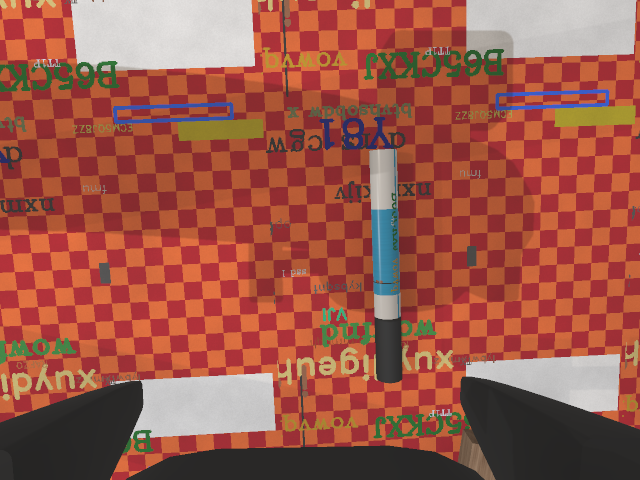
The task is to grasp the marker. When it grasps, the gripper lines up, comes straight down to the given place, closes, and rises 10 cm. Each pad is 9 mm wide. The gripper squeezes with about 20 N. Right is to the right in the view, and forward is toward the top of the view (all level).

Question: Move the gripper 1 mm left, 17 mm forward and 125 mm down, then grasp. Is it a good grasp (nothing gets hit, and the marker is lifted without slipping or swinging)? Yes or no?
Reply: No

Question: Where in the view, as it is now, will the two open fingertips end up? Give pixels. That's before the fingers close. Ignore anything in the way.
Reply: (215, 268) and (386, 267)
